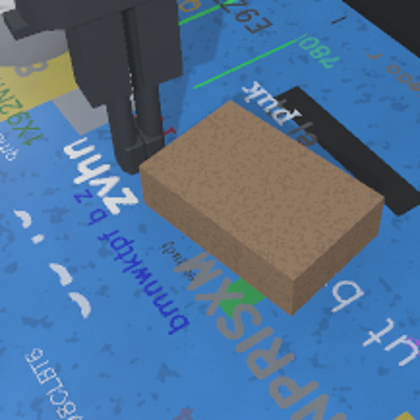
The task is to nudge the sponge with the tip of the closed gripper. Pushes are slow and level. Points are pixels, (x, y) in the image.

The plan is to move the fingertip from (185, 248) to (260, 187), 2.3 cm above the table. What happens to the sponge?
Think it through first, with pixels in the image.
In the image, it goes mostly right.
The center of mass is at (258, 200). Projected to the push's height, it's at (258, 188).
The push's line passes through the center of mass.
Pushing right, through the center of mass, slides it with almost no turn.
Answer: It slides along with almost no turn.
